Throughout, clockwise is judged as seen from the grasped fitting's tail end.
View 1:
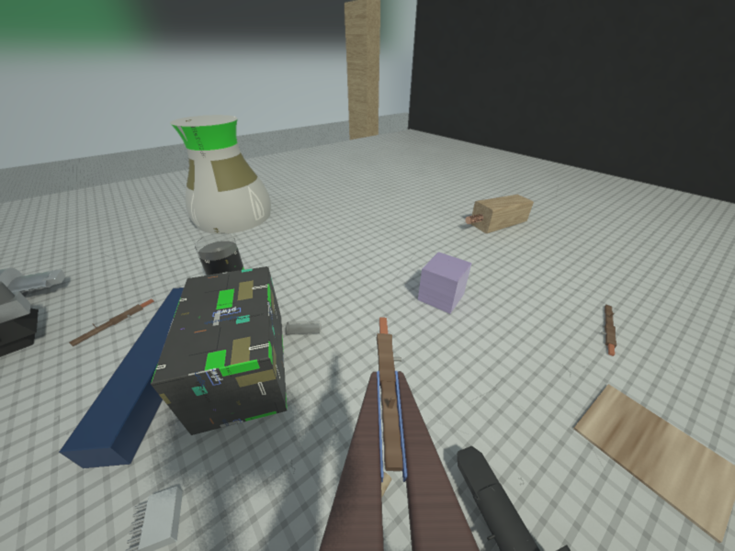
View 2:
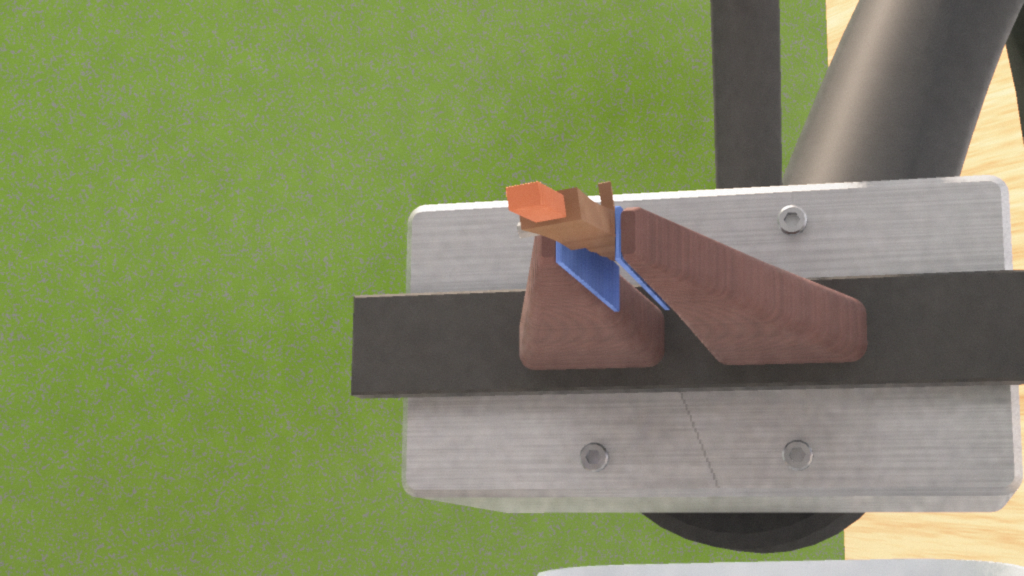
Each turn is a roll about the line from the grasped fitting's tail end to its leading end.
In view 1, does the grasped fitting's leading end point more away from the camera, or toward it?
away

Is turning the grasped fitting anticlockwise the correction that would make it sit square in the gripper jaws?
yes
